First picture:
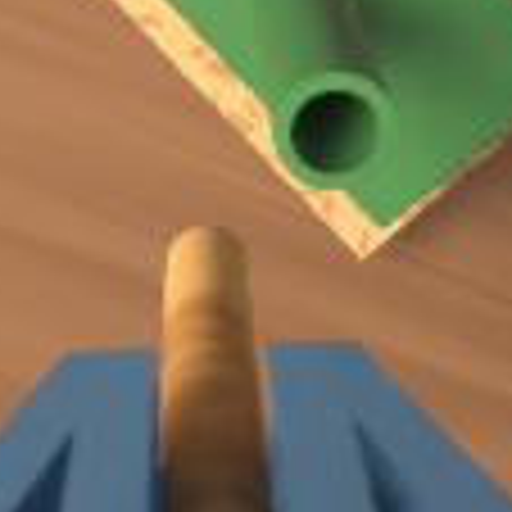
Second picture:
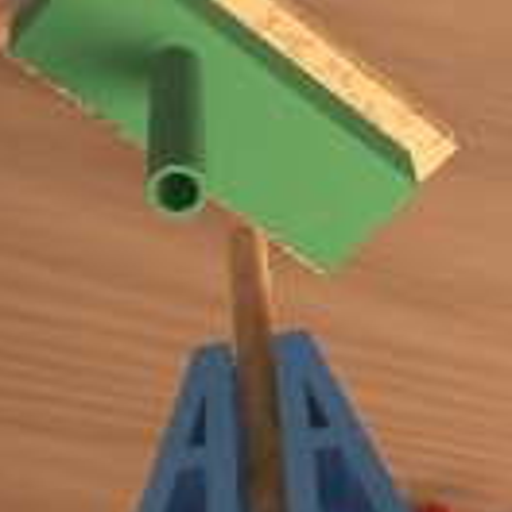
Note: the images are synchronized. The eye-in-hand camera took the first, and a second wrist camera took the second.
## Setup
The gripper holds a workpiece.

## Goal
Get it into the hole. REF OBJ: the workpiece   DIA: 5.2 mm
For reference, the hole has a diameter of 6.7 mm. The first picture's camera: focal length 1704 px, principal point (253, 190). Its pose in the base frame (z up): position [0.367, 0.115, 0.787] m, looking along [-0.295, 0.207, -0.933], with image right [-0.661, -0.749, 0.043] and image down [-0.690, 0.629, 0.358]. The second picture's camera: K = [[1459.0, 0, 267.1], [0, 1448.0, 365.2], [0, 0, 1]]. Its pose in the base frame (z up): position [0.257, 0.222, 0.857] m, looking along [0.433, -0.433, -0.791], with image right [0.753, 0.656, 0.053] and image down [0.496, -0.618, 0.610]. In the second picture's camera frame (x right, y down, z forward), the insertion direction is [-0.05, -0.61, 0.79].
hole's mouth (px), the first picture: (335, 132)
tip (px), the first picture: (207, 263)
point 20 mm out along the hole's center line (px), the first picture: (362, 235)
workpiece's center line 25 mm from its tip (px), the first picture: (214, 443)
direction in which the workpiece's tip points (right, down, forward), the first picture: [-0.04, -0.32, 0.95]
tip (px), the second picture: (246, 242)
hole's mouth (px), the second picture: (177, 192)
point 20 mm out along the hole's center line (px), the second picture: (178, 265)
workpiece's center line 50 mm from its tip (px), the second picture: (268, 495)
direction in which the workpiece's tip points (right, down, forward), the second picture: [-0.06, -0.64, 0.77]
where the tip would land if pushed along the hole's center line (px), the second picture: (241, 171)
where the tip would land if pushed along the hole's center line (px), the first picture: (202, 159)
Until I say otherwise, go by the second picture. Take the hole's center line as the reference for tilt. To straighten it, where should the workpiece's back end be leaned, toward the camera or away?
It should be leaned toward the camera.
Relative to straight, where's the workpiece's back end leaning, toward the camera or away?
It's leaning away from the camera.
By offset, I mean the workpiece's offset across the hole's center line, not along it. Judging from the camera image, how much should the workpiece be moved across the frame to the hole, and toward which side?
10 mm toward the left
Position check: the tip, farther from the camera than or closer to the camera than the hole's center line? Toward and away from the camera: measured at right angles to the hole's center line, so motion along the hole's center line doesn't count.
closer
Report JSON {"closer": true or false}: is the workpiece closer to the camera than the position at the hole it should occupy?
{"closer": true}
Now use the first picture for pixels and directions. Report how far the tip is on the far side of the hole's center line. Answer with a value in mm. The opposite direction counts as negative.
1
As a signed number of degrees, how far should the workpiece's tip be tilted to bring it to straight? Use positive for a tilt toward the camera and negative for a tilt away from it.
+2°
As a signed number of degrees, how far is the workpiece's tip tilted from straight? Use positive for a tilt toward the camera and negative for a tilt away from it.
-2°
